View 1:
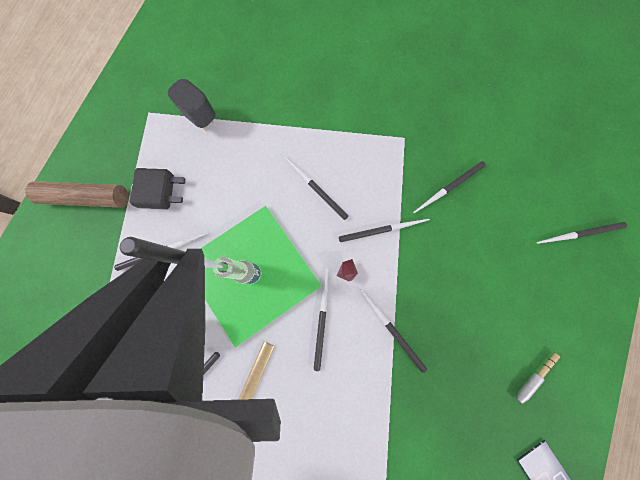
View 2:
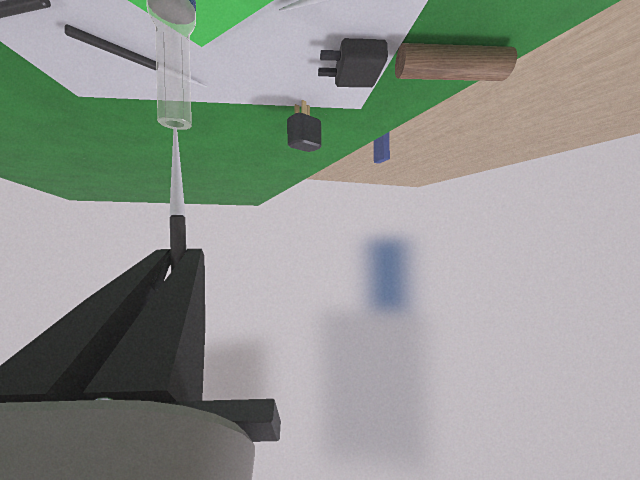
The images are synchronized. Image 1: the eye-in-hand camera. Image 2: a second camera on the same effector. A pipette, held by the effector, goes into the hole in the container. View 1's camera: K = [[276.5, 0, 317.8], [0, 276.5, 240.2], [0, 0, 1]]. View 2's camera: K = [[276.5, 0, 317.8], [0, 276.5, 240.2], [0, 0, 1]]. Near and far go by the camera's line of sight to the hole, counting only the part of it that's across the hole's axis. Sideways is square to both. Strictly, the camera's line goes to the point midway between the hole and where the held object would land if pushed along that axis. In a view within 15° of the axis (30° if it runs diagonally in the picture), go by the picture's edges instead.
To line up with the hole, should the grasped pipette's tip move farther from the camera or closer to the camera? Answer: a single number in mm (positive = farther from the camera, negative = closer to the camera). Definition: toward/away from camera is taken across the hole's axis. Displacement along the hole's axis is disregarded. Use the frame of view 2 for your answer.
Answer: 0
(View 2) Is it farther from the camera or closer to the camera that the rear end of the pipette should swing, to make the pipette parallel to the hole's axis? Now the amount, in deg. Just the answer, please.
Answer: 0°
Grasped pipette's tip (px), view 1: (222, 266)
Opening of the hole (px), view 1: (222, 267)
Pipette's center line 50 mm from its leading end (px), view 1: (191, 259)
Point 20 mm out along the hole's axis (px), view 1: (212, 264)
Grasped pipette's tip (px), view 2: (175, 127)
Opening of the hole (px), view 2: (175, 124)
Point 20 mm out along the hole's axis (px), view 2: (176, 164)
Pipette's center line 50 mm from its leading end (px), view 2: (177, 228)
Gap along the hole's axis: 2 mm
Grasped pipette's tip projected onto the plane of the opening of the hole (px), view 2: (175, 124)
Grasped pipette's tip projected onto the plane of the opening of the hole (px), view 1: (222, 266)
